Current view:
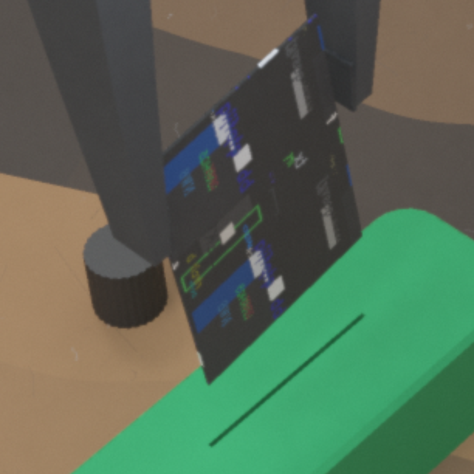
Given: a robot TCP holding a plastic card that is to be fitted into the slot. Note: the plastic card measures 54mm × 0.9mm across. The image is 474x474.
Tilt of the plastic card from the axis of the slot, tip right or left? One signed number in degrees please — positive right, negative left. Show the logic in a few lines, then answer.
Tip at (286, 309)
50 mm back along its center line: (255, 188)
If it were straight, that would be at (269, 165)
The difference has a component of 16.6 px left
At about 4.42 px/mm, that's 16.6 / 4.42 = 3.8 mm
Its top leans asin(3.8 / 50) = 4° that way, so its tip points right
Answer: 4
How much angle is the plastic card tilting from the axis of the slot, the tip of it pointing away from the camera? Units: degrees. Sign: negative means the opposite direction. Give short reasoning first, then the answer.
If it were straight, the plastic card would be seen about 41° from end-on
It's seen about 34° from end-on
Its top leans 41 - 34 = 7° closer to the camera, so its tip points farther from the camera
Answer: 7
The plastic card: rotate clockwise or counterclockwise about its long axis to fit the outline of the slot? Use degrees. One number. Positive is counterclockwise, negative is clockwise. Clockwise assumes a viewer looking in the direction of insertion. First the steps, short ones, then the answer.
Across its tip, its midline runs from (212, 381) to (357, 239)
Matched to the slot, that would run from (212, 381) to (357, 239)
So it's rolled about 0°
Answer: 0
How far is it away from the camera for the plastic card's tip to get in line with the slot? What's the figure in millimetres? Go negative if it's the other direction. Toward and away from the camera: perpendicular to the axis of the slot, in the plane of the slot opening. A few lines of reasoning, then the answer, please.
Tip at (286, 309), slot at (288, 378)
Gap along the axis ≈ 25.0 mm
Pushed straight in, it lands at (293, 375)
Its miss has a component of 2.5 px farther from the camera
Scale that way ≈ 3.15 px/mm
Offset = 2.5 / 3.15 = 0.8 mm
Answer: -0.8
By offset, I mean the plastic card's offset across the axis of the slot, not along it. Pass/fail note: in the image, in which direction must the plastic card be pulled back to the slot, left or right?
Left
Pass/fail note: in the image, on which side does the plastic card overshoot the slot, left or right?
Right
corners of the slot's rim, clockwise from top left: (210, 442), (359, 315), (363, 317), (214, 445)
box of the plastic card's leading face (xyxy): [210, 238, 359, 382]
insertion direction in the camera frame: [0.05, 0.72, 0.69]
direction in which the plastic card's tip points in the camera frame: [0.11, 0.62, 0.78]
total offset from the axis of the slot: 1.6 mm
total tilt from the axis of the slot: 8°
